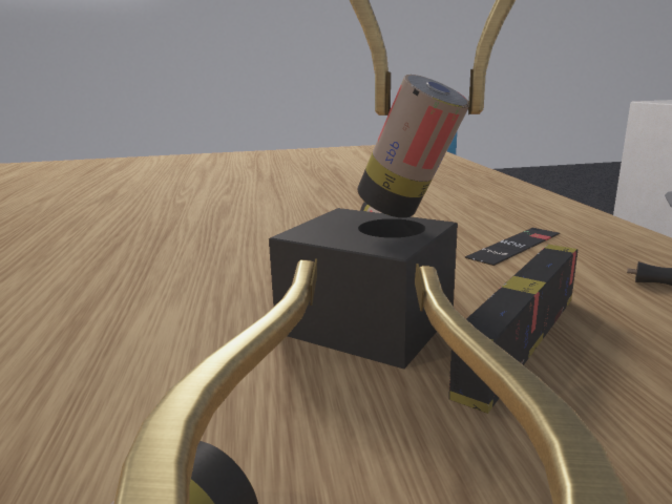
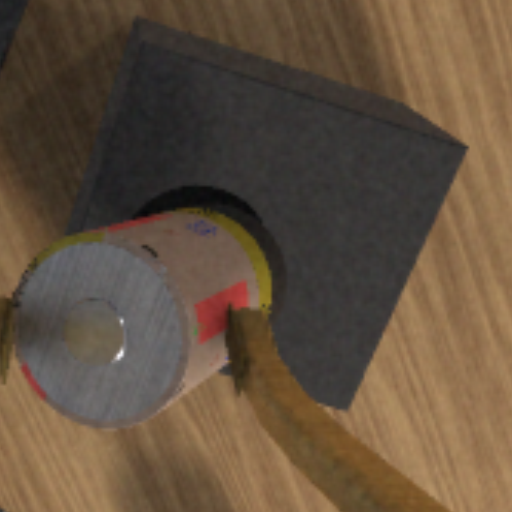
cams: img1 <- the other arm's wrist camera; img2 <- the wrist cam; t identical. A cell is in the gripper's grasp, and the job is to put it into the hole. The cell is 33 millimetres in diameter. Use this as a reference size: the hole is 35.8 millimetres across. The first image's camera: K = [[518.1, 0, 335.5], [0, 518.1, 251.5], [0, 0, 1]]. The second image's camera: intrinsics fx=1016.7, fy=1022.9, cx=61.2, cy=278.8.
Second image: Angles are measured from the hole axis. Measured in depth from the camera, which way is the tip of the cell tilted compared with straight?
Away from the camera
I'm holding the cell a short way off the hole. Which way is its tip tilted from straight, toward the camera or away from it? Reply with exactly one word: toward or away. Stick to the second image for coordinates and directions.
away
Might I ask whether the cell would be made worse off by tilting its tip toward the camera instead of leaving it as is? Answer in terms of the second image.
No
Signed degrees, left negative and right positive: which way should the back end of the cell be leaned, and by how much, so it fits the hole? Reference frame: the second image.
+20°
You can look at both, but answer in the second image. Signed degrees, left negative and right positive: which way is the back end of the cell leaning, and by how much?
-20°
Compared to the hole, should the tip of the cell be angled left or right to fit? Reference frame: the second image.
Left.
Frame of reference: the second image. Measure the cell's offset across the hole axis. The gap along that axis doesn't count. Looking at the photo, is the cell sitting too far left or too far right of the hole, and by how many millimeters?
Too far right, 3 mm
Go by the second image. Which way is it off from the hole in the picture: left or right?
Right
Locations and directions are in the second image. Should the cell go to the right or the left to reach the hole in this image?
The left
